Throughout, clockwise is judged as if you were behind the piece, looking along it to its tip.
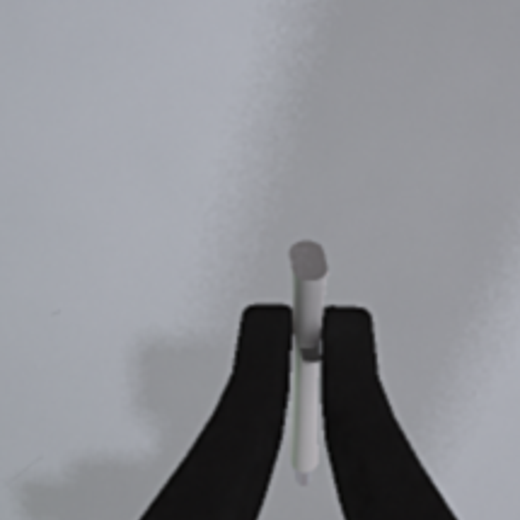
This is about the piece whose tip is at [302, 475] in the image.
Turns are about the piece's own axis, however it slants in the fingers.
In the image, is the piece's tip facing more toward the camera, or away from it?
Away
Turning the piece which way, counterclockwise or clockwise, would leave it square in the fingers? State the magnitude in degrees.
10 deg clockwise
